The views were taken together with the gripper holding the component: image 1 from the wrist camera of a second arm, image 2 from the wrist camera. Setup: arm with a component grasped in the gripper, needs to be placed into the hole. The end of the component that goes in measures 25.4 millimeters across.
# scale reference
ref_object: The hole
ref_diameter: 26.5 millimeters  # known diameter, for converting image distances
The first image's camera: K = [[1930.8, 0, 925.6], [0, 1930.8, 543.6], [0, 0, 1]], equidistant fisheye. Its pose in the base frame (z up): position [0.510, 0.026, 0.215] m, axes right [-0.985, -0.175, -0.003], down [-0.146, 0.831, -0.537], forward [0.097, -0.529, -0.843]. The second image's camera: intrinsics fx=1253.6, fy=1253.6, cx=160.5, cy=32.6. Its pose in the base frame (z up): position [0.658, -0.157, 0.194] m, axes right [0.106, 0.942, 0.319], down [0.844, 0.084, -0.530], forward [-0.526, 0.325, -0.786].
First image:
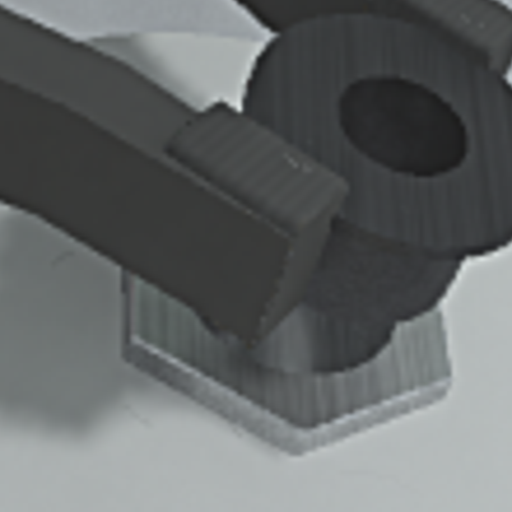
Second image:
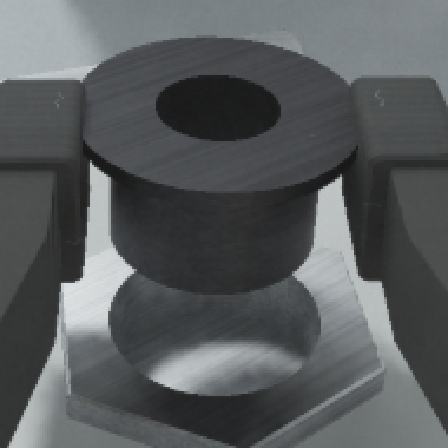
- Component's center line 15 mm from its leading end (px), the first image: (395, 141)
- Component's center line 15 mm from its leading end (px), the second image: (217, 124)
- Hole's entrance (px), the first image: (290, 285)

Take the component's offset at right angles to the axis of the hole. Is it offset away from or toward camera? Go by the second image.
Away

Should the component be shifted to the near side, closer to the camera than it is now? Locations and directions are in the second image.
Yes
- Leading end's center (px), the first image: (349, 236)
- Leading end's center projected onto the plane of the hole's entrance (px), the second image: (209, 295)
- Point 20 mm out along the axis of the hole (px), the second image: (218, 187)
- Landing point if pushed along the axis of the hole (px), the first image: (320, 302)
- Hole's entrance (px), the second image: (214, 316)
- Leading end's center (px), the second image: (211, 227)
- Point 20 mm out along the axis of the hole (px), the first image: (343, 160)
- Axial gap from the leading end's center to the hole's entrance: 11 mm
